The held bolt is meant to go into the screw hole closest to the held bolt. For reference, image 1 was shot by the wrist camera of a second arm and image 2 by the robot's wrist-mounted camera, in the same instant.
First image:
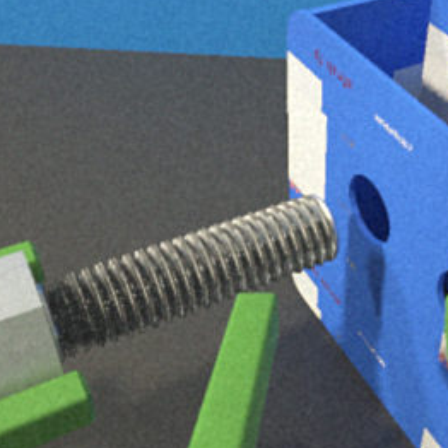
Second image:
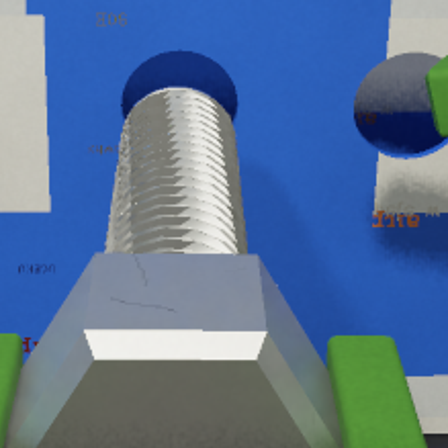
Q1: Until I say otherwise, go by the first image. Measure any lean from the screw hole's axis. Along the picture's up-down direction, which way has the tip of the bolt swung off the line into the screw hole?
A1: Downward
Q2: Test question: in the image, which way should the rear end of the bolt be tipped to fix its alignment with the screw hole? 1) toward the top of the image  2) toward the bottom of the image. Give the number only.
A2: 2
